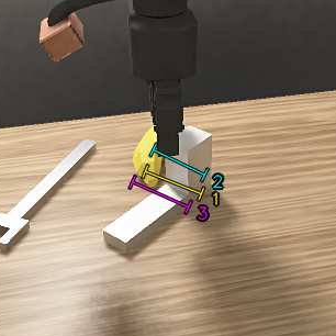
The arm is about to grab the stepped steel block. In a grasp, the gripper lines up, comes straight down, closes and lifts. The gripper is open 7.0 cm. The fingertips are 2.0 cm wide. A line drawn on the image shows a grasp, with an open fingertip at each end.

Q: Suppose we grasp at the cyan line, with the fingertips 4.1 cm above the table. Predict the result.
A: It's held firmly, and lifts cleanly.
